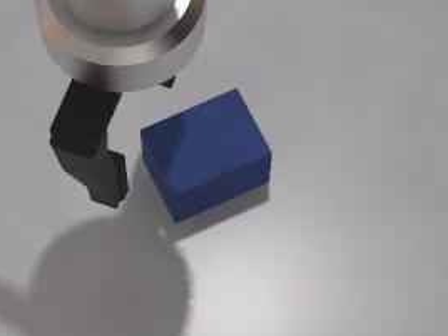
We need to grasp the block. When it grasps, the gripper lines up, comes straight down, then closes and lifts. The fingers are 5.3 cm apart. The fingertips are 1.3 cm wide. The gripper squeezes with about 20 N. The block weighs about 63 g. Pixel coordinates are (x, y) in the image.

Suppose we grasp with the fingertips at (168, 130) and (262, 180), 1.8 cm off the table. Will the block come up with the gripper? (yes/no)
no
